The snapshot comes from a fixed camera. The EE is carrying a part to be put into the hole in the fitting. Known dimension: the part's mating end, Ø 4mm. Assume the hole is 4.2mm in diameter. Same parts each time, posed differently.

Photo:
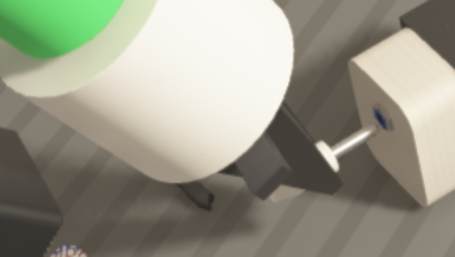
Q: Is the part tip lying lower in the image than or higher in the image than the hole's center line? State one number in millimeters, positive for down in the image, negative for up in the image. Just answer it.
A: 1.6
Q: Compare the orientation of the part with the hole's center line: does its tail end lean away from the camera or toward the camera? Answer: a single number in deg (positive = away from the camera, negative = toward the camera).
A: 0.5
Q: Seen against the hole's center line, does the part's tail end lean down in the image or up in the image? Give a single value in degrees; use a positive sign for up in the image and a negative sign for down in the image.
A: -0.1
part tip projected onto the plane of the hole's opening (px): (382, 123)
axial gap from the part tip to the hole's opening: 2.3 mm

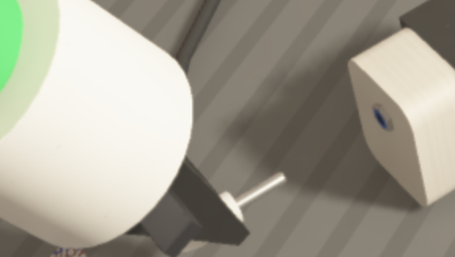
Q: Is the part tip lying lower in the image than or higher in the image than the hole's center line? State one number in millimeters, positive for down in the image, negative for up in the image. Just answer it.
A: 0.0
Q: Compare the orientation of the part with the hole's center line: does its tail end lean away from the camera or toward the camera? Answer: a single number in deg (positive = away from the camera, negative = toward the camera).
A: 0.0
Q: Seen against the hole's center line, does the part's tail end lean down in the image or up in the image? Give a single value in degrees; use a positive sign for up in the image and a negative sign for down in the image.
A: 0.0
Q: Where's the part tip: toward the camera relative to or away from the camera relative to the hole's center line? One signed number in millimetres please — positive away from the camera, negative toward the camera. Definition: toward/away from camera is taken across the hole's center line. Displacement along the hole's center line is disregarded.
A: 0.0
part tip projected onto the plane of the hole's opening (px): (380, 119)
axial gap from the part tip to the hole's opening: 36.1 mm

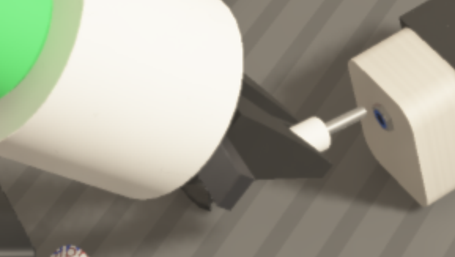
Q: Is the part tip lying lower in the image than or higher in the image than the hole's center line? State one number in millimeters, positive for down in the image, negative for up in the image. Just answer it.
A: -4.7
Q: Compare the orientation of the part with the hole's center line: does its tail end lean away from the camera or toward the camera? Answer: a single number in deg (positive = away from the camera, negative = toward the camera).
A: -15.5
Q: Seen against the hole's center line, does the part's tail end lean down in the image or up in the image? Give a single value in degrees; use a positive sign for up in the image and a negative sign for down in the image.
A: 3.9
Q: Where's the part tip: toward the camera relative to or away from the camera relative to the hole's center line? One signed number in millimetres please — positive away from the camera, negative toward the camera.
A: -5.0
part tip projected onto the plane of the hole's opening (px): (376, 103)
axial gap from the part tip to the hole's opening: 4.8 mm

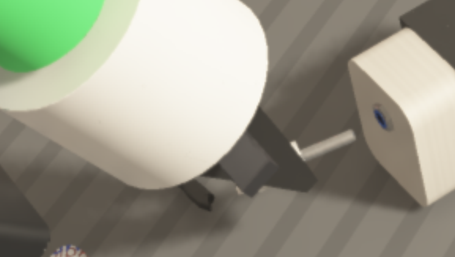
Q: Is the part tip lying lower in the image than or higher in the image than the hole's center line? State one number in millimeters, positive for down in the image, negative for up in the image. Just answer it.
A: 0.0
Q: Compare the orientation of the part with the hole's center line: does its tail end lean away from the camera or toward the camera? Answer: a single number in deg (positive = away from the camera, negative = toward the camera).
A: 13.1
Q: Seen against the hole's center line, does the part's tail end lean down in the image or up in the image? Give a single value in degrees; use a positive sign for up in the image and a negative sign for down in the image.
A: 8.4
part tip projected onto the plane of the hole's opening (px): (380, 119)
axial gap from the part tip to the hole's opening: 9.8 mm

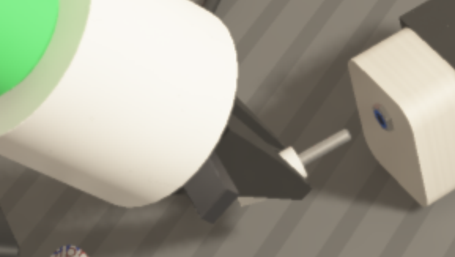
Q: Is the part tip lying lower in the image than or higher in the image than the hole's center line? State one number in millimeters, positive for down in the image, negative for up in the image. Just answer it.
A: -1.2
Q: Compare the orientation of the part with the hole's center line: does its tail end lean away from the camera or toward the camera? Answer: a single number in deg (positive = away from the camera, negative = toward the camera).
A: 9.7
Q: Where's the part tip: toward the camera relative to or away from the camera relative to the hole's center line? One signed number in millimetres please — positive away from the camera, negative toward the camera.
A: 1.3
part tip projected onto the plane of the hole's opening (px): (377, 116)
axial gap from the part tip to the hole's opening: 10.8 mm

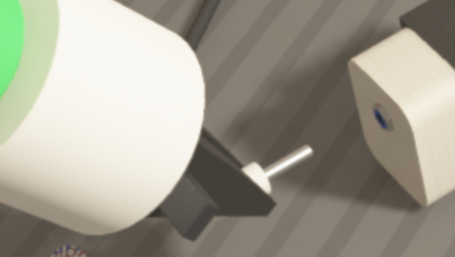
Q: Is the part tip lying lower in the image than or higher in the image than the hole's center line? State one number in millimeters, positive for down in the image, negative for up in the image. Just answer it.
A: -3.0
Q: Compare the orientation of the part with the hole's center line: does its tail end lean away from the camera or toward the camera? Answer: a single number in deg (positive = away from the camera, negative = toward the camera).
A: -2.6
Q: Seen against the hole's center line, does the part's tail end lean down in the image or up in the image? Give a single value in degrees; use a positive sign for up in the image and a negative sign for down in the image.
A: 1.0
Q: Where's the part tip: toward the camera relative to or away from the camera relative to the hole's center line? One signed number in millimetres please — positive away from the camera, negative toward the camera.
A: -1.3
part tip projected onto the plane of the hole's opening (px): (376, 110)
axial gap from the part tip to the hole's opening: 24.8 mm

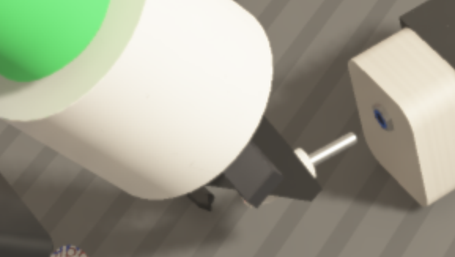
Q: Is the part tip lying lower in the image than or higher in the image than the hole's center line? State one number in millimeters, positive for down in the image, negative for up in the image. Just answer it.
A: 0.7
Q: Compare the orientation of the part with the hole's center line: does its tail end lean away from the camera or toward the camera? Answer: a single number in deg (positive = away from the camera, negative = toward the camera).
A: -2.8
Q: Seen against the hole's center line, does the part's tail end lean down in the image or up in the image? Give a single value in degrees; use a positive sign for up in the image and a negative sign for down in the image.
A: 2.1
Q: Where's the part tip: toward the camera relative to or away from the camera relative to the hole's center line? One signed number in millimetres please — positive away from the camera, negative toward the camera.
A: 1.0
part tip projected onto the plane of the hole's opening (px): (380, 121)
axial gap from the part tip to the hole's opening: 9.9 mm

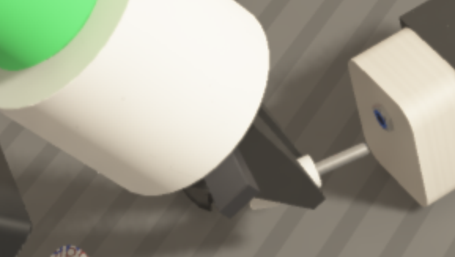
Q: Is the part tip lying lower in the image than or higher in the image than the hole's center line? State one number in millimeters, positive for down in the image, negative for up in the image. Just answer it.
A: 5.6
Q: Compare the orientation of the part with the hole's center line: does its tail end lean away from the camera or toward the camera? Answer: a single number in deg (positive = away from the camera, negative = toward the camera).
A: 7.7
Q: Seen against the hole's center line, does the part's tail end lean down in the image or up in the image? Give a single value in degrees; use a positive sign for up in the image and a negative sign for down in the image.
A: 7.4
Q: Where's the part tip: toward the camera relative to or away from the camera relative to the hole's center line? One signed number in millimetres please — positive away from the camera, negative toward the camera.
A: -2.3
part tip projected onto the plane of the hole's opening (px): (391, 133)
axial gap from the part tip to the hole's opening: 9.1 mm
